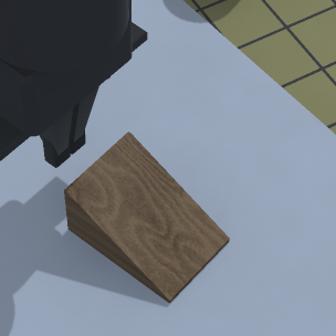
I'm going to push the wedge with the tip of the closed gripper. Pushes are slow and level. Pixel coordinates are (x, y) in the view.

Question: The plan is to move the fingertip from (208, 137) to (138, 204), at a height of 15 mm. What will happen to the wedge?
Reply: It slides along with almost no turn.
